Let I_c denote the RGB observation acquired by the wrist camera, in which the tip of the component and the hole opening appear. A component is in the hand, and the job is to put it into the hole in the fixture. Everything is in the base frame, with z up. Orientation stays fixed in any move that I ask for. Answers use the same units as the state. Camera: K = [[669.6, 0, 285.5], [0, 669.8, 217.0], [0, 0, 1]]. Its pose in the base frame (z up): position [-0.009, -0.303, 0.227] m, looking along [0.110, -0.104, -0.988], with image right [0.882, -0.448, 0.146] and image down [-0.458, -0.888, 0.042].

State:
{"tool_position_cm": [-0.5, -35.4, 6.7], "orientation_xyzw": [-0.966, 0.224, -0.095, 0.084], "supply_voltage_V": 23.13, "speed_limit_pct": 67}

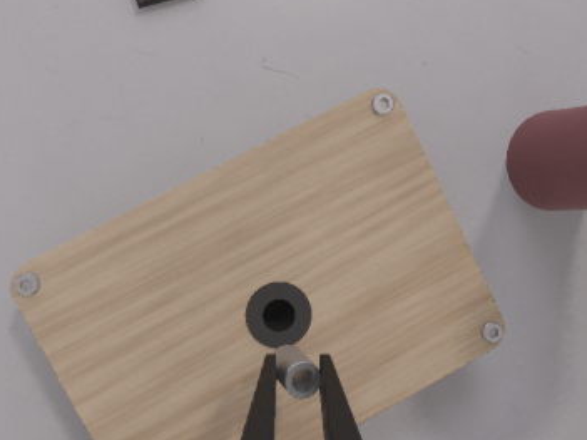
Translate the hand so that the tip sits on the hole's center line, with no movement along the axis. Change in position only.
[0.5, 0.6, 0.0]
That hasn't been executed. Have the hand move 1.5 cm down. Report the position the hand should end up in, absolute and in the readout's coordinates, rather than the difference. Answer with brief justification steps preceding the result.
Now at [-0.5, -35.4, 6.7]
Move by [0.0, 0.0, -1.5]
x: -0.5 + 0.0 = -0.5
y: -35.4 + 0.0 = -35.4
z: 6.7 - 1.5 = 5.2
=> [-0.5, -35.4, 5.2]
